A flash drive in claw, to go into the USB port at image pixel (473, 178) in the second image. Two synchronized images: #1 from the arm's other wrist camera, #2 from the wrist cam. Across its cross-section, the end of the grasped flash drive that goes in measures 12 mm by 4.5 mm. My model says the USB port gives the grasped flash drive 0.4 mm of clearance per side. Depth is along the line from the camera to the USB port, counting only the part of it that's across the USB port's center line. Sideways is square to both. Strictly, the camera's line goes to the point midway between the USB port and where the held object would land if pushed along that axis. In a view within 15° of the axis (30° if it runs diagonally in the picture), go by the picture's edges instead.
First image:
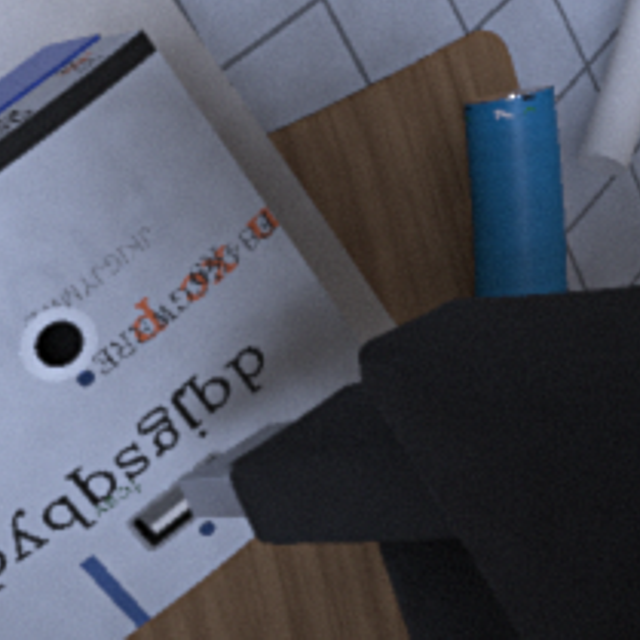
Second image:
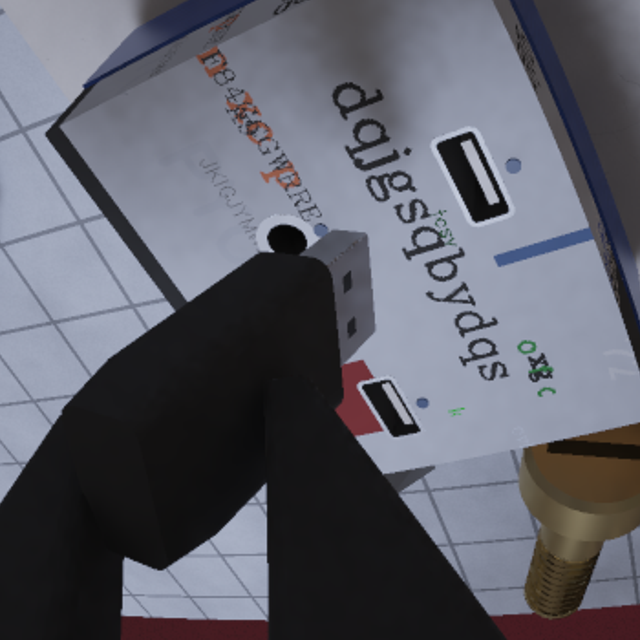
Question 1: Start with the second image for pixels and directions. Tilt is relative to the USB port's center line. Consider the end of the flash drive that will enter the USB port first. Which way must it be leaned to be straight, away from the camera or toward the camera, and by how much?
Toward the camera, 9°
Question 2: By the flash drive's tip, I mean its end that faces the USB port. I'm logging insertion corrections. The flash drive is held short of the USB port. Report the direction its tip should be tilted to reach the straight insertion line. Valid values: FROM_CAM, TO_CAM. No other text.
TO_CAM
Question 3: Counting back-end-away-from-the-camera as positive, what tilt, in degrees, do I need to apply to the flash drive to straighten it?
9 degrees
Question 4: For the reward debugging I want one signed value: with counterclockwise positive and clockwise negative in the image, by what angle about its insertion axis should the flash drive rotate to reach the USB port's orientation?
18°
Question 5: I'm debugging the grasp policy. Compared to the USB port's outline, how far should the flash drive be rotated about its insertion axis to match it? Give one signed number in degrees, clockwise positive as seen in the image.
-18°
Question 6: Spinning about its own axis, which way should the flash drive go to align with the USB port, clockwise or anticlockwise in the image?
It should go anticlockwise.
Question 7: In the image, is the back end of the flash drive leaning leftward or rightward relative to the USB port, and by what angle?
Leftward, 19°
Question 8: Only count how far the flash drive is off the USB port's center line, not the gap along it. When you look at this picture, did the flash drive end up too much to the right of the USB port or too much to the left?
left
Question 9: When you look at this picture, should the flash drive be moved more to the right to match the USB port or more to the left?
right
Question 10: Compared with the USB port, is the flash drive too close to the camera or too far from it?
Too far
